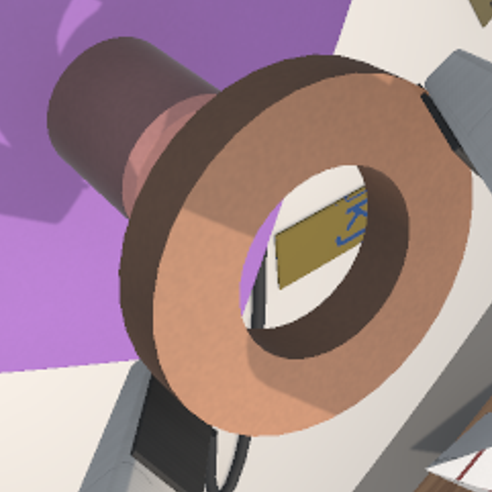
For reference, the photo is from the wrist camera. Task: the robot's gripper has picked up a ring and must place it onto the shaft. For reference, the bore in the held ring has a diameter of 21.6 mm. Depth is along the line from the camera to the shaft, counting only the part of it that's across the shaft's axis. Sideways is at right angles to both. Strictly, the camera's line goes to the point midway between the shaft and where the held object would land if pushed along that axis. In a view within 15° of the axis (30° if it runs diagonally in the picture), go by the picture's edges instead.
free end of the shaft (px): [197, 172]
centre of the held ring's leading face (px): [288, 238]
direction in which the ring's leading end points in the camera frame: [-0.58, -0.22, 0.78]
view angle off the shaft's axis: 46°
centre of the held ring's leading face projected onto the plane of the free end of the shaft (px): [198, 168]
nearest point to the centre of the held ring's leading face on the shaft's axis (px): [287, 242]
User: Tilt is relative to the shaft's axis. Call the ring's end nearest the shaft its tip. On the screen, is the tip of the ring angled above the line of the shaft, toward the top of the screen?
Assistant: No
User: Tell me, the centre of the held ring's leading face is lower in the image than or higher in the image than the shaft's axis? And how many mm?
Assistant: 0.4 mm higher
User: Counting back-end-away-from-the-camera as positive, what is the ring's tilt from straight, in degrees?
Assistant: -7 degrees
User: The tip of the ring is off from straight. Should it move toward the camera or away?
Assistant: toward
